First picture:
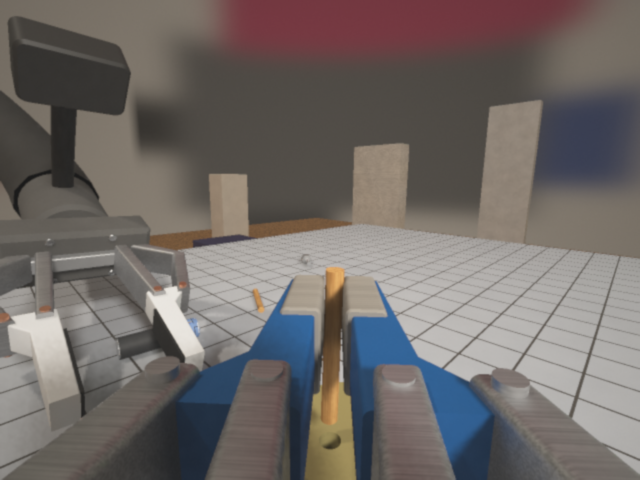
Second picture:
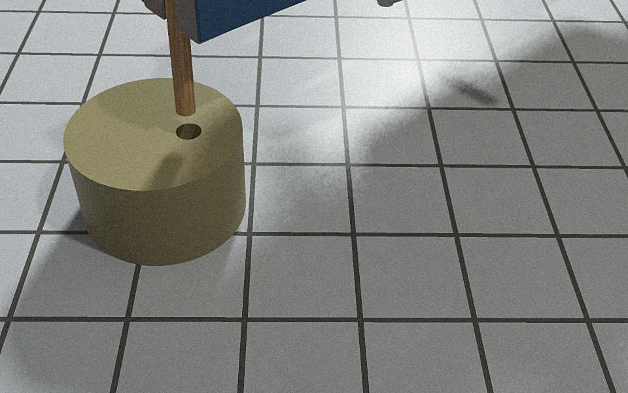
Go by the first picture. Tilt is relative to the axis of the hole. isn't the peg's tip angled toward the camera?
no

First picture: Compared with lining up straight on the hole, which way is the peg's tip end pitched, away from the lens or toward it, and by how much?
Away from the lens, 2°

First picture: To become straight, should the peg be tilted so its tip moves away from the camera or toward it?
It should be tilted so its tip moves toward the camera.
